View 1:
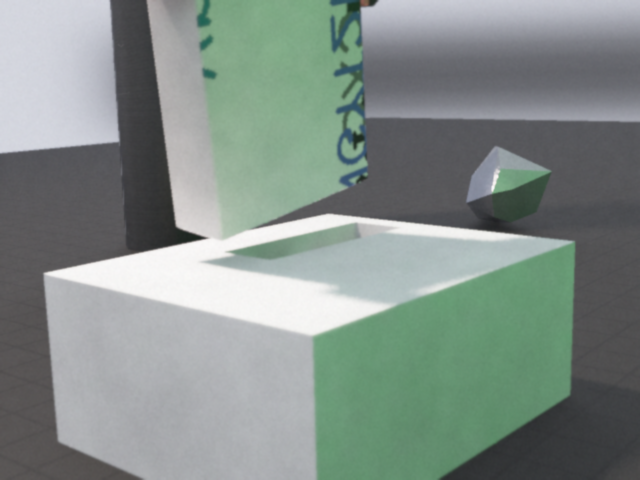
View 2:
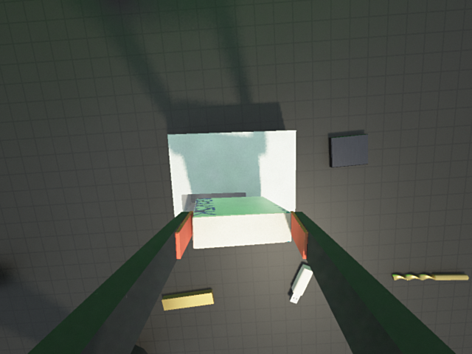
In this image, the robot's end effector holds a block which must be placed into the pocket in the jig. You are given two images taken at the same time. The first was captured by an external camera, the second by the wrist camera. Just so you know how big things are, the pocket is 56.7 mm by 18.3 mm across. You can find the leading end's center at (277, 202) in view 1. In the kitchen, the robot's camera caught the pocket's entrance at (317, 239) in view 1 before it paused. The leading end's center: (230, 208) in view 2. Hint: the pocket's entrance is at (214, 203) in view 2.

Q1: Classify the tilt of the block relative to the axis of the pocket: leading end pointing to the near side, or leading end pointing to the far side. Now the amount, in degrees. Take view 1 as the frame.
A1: Far side, 11 deg
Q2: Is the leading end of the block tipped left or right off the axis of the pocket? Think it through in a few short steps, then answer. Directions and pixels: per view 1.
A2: Leading end at (277, 202)
50 mm back along its center line: (261, 10)
If it were straight, that would be at (271, 9)
The difference has a component of 8.0 px left
At about 3.99 px/mm, that's 8.0 / 3.99 = 2.0 mm
Its rear end leans asin(2.0 / 50) = 2° that way, so its leading end points right
Answer: Right
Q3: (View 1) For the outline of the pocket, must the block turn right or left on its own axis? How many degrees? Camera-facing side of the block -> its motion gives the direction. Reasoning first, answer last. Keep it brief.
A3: Across its leading end, its midline runs from (199, 234) to (344, 174)
Matched to the pocket, that would run from (201, 235) to (342, 174)
So it's rolled about 2° left
Answer: Right, 2 deg
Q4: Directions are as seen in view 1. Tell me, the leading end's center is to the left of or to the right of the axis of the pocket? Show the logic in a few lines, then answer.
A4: Leading end at (277, 202), pocket at (317, 239)
Gap along the axis ≈ 12.3 mm
Pushed straight in, it lands at (279, 247)
Its miss has a component of 38.6 px left
Scale that way ≈ 3.62 px/mm
Offset = 38.6 / 3.62 = 10.7 mm
Answer: Left
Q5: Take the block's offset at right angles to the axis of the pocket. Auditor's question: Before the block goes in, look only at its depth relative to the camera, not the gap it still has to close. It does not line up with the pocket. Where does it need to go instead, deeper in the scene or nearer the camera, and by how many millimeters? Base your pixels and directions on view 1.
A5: Deeper in the scene, 10.7 mm
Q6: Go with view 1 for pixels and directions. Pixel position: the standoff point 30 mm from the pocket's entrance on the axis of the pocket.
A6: (314, 132)
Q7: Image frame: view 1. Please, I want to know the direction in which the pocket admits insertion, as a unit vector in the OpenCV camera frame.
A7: [0.02, 0.98, 0.20]
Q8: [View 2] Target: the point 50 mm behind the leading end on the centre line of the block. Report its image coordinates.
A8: (240, 224)
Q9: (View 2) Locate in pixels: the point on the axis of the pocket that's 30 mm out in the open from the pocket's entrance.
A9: (209, 215)
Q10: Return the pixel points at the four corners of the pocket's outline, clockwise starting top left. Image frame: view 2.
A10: (181, 194), (246, 192), (246, 212), (182, 214)
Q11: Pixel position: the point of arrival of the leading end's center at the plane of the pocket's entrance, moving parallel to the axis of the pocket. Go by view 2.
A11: (231, 203)
